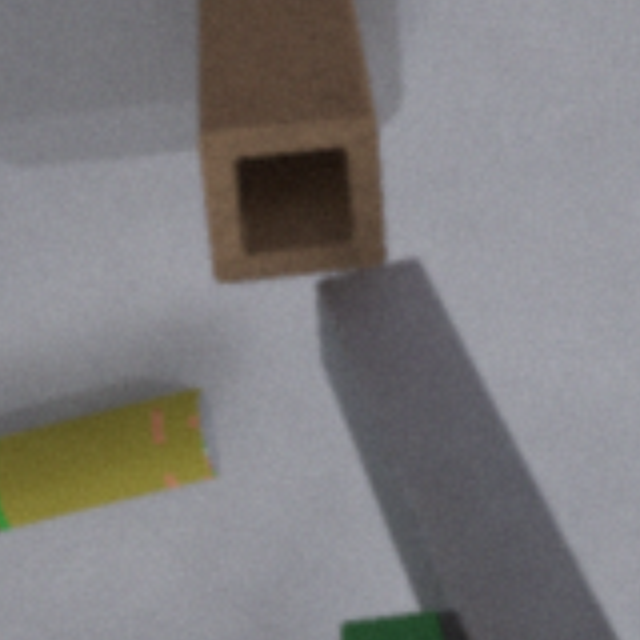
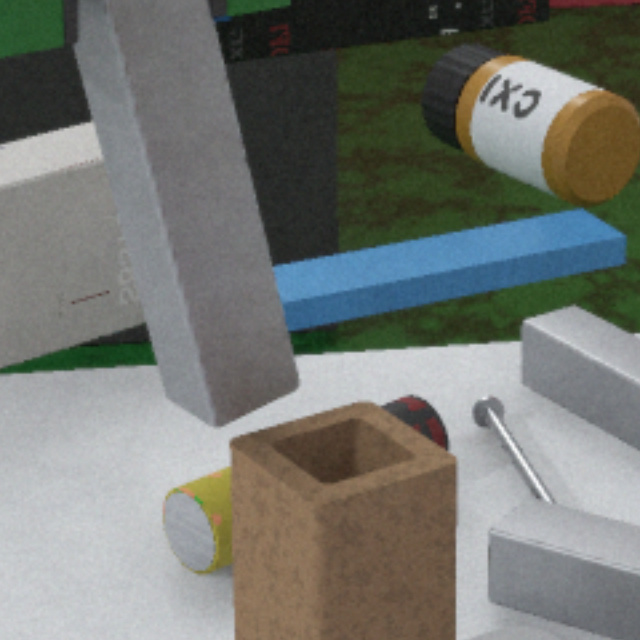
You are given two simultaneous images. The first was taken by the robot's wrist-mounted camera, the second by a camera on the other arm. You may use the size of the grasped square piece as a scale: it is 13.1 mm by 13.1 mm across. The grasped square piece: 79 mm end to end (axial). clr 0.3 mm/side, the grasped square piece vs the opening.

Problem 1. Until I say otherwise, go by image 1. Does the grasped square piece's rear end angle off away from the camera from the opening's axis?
yes
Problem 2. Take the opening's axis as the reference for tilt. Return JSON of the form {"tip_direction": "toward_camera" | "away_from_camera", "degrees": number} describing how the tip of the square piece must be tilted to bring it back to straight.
{"tip_direction": "away_from_camera", "degrees": 4}
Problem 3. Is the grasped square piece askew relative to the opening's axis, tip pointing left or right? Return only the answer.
left
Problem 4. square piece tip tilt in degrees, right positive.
-11
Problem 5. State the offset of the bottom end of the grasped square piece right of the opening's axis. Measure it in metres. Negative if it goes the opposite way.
0.007
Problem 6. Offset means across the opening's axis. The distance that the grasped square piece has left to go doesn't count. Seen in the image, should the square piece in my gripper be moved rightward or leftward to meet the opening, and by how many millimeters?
Leftward, 7 mm
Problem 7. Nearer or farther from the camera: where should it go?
nearer
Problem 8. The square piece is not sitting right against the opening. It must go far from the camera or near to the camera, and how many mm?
Near to the camera, by 13 mm.
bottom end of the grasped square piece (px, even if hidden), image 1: [369, 308]
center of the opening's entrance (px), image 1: [294, 201]
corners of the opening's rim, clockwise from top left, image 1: [231, 157], [348, 145], [355, 243], [242, 256]
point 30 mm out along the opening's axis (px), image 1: [309, 362]
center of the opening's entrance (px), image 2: [342, 450]
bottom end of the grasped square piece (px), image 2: [234, 394]
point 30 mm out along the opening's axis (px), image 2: [340, 222]
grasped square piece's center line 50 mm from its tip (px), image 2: [140, 23]
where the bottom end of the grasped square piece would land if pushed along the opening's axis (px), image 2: [234, 426]
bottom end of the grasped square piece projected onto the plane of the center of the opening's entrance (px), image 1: [366, 286]
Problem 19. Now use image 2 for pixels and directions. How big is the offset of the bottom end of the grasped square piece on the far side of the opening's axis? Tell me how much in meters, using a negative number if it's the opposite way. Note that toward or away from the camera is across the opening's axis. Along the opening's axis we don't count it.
0.007
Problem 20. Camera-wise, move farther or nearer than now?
Nearer
